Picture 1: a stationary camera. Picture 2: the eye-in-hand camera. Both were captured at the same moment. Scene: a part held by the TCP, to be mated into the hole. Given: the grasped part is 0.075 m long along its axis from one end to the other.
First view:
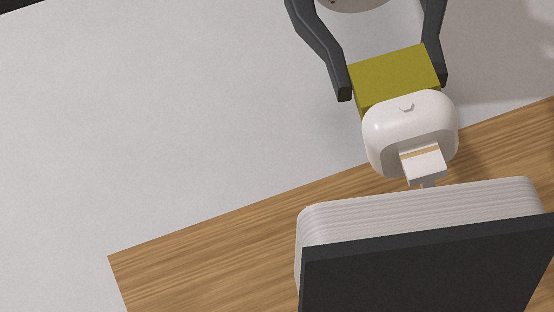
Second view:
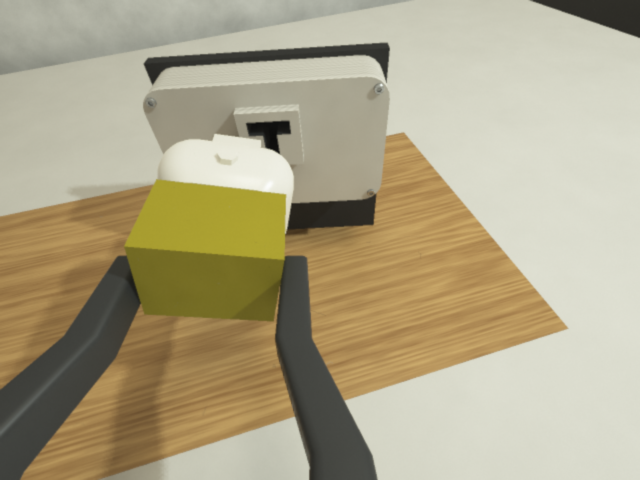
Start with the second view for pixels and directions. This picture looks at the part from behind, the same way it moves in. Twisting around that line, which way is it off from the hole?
Clockwise.
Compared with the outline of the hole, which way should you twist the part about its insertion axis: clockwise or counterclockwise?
Twist it counterclockwise.
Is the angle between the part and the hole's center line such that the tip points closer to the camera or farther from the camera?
farther
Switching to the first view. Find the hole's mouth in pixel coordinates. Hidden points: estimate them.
(408, 210)
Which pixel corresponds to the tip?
(428, 184)
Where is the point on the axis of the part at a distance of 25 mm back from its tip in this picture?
(414, 144)
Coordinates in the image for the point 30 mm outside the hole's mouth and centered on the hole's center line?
(392, 162)
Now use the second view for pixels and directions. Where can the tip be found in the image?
(238, 155)
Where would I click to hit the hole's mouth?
(271, 140)
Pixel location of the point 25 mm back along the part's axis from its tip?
(230, 189)
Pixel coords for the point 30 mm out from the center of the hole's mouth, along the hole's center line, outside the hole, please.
(265, 180)
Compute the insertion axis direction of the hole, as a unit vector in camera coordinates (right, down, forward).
[-0.02, -0.74, 0.67]
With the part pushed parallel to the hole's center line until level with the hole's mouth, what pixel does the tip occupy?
(241, 140)
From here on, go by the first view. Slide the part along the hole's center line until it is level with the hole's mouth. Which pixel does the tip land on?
(436, 205)
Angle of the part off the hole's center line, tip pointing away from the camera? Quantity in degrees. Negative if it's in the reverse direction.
3
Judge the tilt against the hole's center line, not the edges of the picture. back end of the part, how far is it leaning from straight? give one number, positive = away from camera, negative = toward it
-3°
